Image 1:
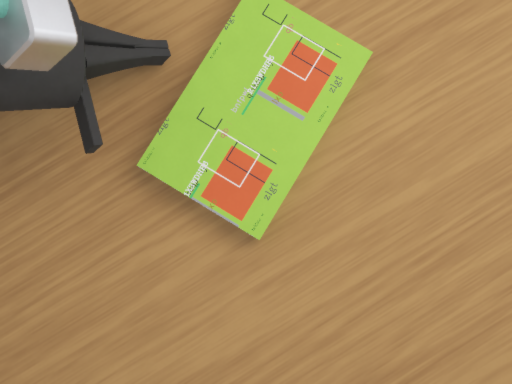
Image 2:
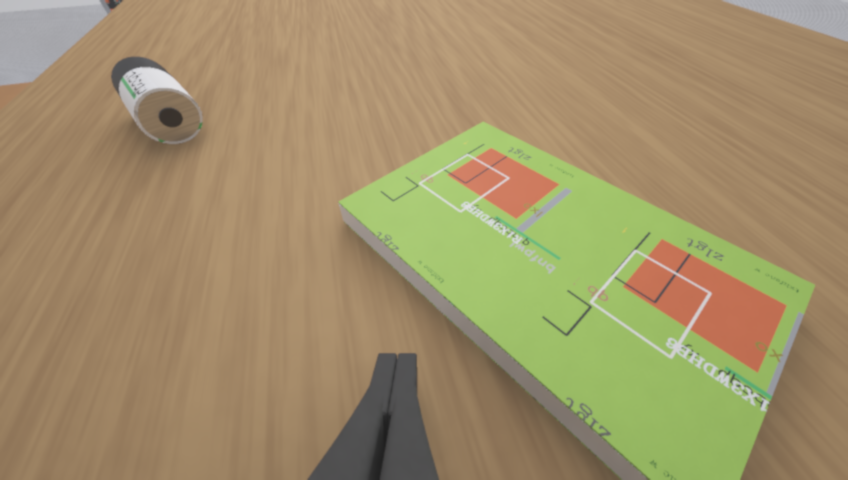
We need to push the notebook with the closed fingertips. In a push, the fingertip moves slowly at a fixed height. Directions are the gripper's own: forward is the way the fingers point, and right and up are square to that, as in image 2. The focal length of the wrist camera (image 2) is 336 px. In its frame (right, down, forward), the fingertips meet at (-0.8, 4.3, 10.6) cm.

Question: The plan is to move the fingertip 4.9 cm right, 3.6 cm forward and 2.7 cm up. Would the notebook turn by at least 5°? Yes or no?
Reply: No

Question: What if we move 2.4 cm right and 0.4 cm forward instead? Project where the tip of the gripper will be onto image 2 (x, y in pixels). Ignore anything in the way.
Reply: (473, 369)

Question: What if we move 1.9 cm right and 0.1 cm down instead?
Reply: (458, 379)
